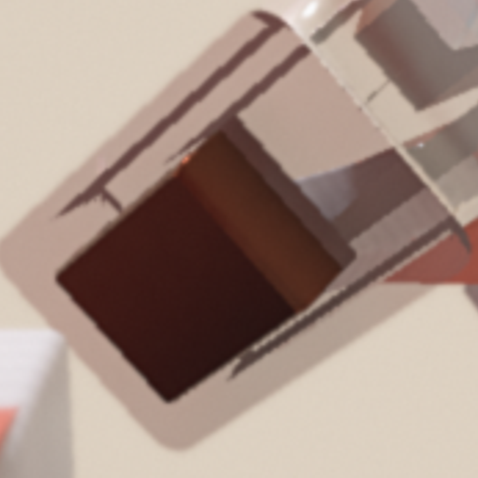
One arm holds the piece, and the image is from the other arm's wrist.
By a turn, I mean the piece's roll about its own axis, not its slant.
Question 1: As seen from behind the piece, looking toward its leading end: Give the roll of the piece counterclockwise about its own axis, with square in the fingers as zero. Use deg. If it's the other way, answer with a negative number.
17.6
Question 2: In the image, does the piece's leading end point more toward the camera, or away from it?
toward
